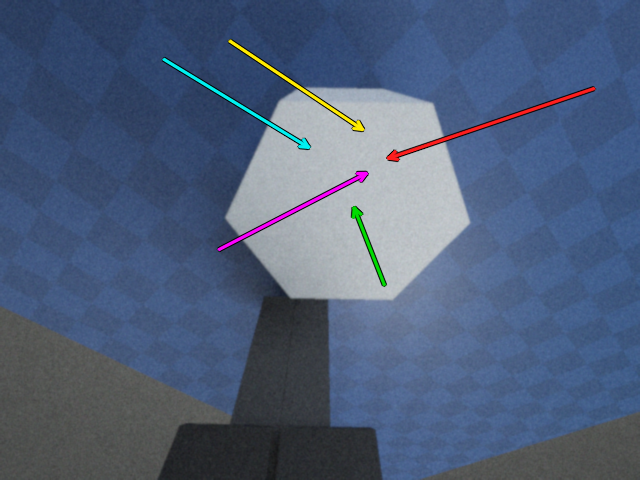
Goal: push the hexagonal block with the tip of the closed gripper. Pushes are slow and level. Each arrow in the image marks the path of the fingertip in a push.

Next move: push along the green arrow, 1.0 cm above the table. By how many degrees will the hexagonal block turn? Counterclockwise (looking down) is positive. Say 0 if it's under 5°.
0
